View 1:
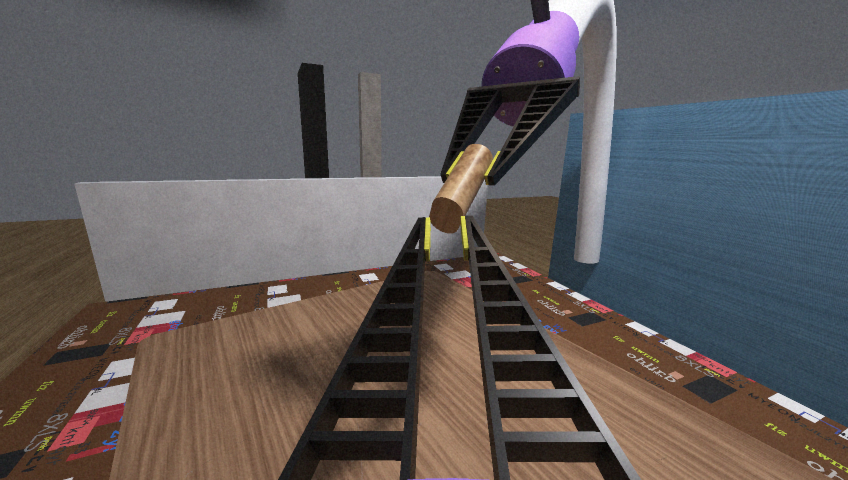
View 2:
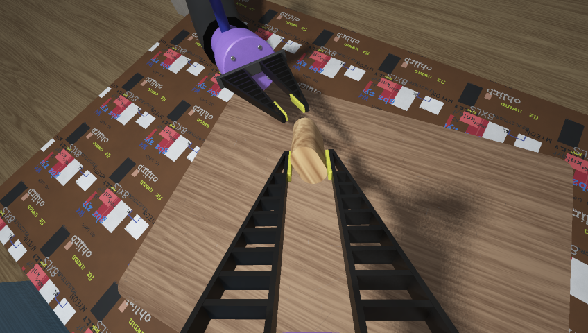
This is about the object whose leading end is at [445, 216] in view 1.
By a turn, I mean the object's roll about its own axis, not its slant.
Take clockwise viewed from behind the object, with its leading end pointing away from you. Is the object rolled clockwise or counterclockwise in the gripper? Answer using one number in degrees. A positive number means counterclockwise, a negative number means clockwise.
28
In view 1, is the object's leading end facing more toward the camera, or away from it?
Toward
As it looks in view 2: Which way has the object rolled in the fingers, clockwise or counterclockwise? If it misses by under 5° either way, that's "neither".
Counterclockwise
